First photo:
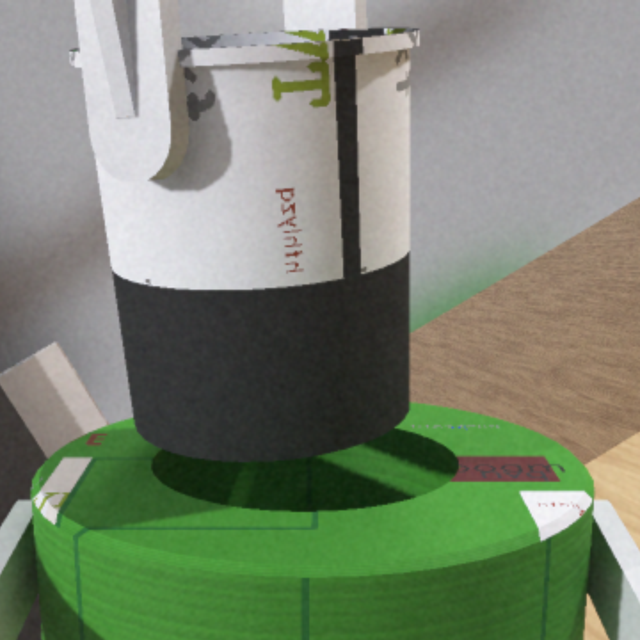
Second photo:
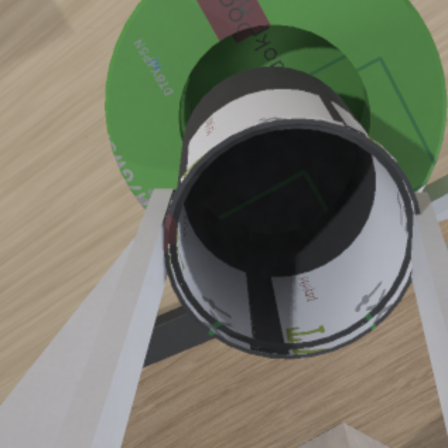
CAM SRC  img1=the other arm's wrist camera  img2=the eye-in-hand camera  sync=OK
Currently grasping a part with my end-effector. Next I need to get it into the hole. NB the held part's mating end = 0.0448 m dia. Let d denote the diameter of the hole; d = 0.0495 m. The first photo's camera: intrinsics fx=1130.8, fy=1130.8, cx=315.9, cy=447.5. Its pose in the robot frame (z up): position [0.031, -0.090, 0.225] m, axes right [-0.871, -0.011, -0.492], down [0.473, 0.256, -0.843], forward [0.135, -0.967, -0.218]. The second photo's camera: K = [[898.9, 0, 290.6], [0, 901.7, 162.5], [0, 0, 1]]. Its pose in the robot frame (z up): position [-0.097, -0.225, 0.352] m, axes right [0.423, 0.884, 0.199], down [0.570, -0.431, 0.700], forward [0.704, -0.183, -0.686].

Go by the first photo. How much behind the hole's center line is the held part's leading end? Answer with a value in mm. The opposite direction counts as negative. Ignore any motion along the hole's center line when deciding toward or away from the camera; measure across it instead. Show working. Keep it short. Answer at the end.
The first photo: leading end at [272, 408], hole at [305, 459]
The second photo: leading end at [271, 153], hole at [274, 120]
Let g be the gap along the axis, d the offset away from the first photo's camera, and s the offset to the right in the first photo
s ≈ -5.3 mm
In the first photo it looks 8.4 mm out along the axis: 0.96 g + 0.3 d = 8.4
In the second photo it looks -0.1 mm across the axis (right is positive): -0.82 d - 0.58 s = -0.1
Solving: g = 7.5 mm, d = 3.9 mm
So: +3.9
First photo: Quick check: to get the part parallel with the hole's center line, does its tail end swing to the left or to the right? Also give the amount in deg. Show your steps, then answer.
Leading end at [272, 408]
50 mm back along its center line: [249, 87]
If it were straight, that would be at [268, 86]
The difference has a component of 19.0 px to the left
At about 6.75 px/mm, that's 19.0 / 6.75 = 2.8 mm
Its tail end leans asin(2.8 / 50) = 3° that way, so its leading end points to the right
So: Right, 3 degrees
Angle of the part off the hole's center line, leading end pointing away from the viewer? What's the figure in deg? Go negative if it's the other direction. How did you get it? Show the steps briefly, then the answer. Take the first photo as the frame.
If it were straight, the part would be seen about 75° from end-on
It's seen about 70° from end-on
Its tail end leans 75 - 70 = 5° toward the viewer, so its leading end points away from the viewer
So: +5
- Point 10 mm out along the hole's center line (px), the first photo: [305, 399]
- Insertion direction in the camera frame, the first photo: [0.00, 0.96, 0.29]
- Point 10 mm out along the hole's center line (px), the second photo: [273, 131]
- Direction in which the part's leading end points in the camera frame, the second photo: [-0.10, -0.32, 0.94]
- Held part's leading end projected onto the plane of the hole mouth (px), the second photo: [271, 144]
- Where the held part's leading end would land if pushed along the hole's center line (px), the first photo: [273, 453]
